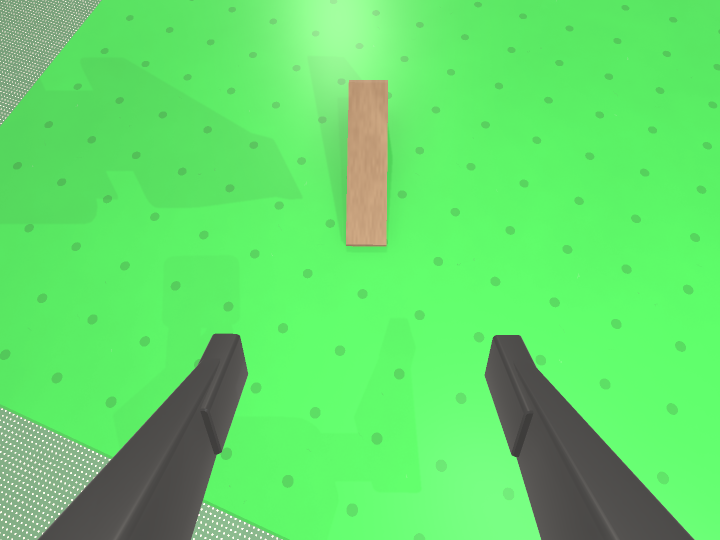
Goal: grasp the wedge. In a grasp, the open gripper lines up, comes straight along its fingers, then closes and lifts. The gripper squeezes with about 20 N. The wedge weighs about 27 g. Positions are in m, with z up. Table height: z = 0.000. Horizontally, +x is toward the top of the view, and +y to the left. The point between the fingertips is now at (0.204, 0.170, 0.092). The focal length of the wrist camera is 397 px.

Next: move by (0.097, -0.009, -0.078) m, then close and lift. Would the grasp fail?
Yes.
